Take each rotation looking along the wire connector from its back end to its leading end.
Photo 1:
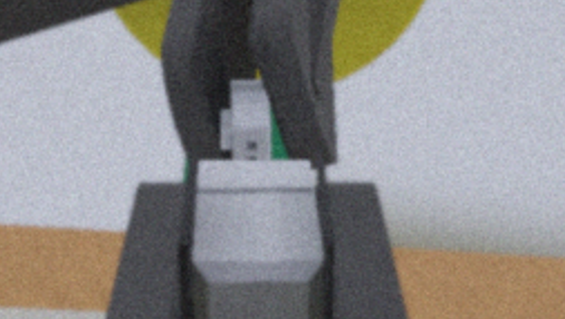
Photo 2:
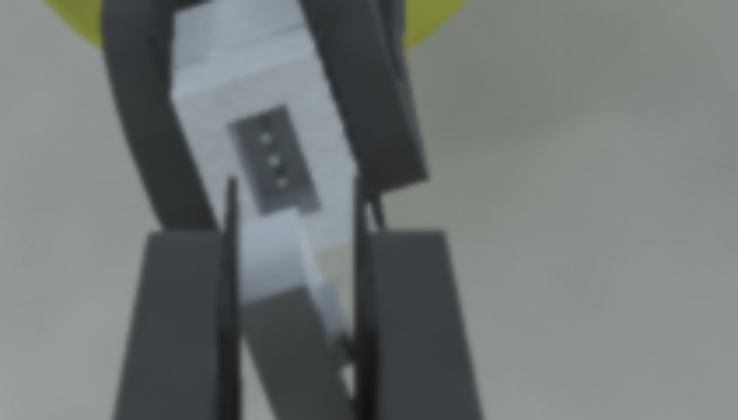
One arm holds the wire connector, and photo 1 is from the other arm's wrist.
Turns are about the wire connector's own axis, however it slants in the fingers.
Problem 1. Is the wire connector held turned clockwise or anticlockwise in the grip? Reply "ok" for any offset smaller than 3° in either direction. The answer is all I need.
Anticlockwise
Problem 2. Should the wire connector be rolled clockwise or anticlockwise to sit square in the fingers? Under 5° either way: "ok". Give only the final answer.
Clockwise
